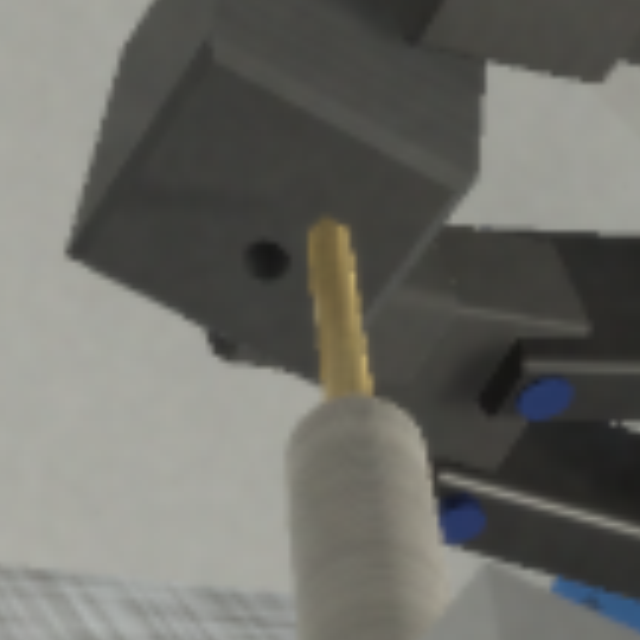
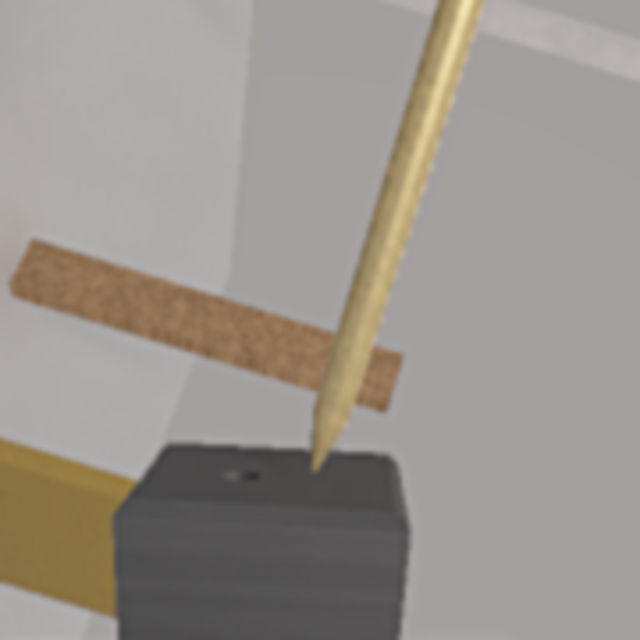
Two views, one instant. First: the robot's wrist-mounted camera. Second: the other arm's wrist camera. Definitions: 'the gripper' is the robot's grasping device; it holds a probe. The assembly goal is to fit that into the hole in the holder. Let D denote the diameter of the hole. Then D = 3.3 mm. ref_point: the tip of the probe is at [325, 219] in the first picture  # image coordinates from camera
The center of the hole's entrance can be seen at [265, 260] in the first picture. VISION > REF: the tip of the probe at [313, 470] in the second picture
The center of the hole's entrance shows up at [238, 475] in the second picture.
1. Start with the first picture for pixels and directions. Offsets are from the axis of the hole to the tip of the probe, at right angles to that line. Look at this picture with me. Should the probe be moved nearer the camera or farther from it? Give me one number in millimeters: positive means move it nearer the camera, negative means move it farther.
-5 mm
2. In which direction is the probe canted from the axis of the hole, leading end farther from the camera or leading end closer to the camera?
farther
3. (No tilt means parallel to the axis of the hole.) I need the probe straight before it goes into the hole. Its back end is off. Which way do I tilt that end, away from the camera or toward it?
Away from the camera.
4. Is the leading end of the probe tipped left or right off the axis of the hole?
left
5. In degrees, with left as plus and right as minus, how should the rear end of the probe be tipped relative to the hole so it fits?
+5°
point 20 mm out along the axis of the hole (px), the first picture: [234, 439]
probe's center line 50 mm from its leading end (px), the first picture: [367, 562]
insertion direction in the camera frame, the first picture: [0.08, -0.56, 0.82]
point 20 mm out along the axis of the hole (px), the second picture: [243, 175]
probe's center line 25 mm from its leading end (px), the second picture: [434, 87]
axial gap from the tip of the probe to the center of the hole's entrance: 1 mm
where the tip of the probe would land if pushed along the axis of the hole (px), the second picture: [312, 484]
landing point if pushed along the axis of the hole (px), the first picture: [326, 211]
